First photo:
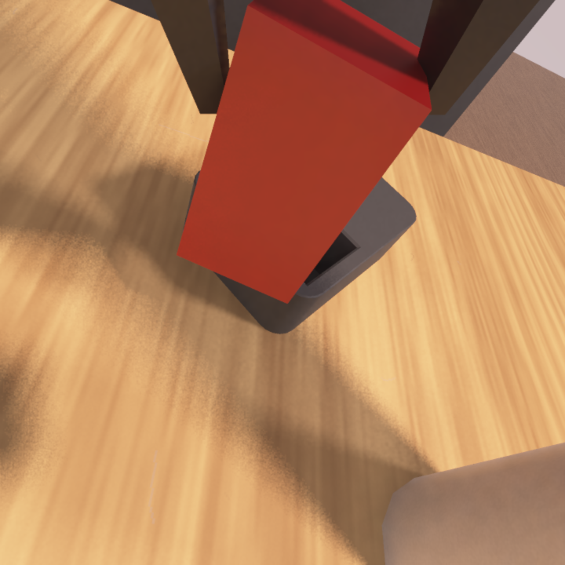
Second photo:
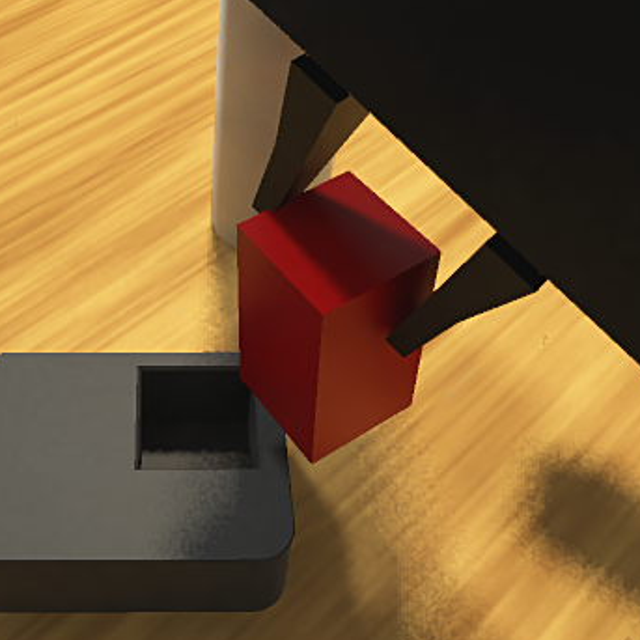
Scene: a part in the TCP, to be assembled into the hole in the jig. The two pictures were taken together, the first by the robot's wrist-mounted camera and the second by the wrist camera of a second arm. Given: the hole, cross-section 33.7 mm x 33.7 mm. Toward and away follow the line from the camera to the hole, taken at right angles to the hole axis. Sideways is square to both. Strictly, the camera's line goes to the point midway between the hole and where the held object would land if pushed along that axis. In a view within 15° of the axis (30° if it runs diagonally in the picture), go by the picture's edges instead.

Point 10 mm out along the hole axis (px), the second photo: x=198, y=395
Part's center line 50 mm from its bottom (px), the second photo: x=334, y=269

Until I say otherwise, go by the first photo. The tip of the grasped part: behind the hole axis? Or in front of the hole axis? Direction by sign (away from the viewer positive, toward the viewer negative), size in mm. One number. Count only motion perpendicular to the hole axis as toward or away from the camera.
-30.9

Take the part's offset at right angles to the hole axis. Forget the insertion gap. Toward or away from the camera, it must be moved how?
Away from the camera
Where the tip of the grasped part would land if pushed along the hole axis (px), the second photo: x=318, y=420
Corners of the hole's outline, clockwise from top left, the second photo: x=140, y=368, x=253, y=368, x=260, y=466, x=138, y=467
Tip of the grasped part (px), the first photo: x=249, y=241

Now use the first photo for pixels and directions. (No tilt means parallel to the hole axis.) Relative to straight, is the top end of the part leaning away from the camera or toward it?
It leans 3.8 degrees away from the camera.

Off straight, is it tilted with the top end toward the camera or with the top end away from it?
Top away
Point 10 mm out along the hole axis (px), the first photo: x=315, y=215
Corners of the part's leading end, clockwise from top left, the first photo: x=216, y=187, x=306, y=230, x=287, y=303, x=176, y=255
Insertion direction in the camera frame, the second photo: [0.00, 0.71, 0.71]

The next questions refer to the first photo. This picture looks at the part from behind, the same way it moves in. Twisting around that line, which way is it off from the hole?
Counterclockwise.

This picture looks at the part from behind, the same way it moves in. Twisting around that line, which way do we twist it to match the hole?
Clockwise.

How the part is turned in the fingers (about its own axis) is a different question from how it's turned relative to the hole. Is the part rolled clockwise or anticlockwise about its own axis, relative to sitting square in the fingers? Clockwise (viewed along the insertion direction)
Clockwise
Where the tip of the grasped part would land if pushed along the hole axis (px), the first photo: x=237, y=266
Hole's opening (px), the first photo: x=304, y=232
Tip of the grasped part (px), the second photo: x=324, y=391
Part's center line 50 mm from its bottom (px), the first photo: x=325, y=86

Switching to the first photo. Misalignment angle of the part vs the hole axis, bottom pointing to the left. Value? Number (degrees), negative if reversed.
+0.8

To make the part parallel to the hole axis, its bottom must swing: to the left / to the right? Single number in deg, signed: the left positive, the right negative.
-0.8

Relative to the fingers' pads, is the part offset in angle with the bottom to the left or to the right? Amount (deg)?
Left, 21.8 degrees
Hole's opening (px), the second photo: x=198, y=415

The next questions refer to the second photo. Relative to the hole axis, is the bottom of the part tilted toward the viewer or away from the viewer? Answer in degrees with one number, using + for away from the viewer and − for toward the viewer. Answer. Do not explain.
+1.4
